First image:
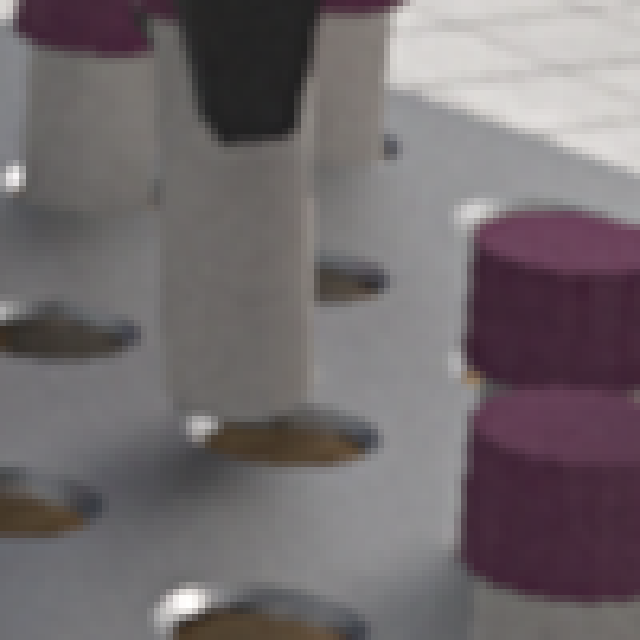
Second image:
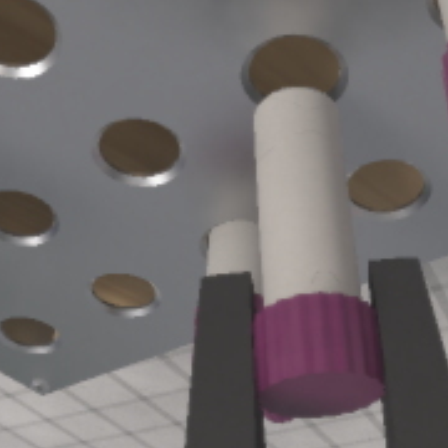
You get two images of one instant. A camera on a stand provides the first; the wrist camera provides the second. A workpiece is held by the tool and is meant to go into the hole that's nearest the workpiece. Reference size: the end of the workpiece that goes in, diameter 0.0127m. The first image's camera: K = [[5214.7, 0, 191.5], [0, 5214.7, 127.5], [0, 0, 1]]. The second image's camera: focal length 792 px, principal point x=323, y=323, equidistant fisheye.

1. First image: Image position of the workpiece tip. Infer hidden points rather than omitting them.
x=239, y=394

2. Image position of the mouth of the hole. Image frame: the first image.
x=284, y=433

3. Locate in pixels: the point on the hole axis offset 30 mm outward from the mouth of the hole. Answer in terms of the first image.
x=310, y=88

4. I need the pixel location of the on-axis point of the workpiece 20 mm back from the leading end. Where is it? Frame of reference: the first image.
x=233, y=170

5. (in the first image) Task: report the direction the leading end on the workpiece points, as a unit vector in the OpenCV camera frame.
[0.03, 0.93, 0.36]

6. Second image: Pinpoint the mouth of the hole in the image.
x=294, y=76

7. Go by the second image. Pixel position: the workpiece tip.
x=295, y=112

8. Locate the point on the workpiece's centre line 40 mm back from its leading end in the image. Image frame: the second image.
x=317, y=356

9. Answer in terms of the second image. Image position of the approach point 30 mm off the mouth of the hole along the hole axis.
x=295, y=231

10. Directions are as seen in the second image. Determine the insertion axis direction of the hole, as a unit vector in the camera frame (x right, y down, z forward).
[-0.03, -0.85, 0.53]

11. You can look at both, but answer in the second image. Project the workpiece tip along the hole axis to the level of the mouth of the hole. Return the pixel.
x=295, y=97

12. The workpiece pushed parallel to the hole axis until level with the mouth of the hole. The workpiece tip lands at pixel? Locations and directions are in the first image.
x=236, y=434

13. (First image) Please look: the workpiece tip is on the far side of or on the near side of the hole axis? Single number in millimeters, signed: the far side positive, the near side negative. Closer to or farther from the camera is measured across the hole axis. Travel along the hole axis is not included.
-1

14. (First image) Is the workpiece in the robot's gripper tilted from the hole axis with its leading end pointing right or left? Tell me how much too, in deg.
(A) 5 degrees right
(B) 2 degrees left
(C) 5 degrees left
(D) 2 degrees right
A

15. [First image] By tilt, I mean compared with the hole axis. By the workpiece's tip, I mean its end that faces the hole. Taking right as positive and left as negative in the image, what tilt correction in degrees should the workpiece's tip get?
-5°

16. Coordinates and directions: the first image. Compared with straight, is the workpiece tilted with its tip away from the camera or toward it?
It's tilted with its tip away from the camera.

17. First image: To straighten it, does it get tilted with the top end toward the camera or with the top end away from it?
Top away

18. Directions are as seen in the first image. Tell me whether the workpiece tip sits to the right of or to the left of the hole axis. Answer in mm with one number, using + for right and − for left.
-4

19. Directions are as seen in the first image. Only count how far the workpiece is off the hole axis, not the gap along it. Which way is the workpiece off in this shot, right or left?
It's off to the left.
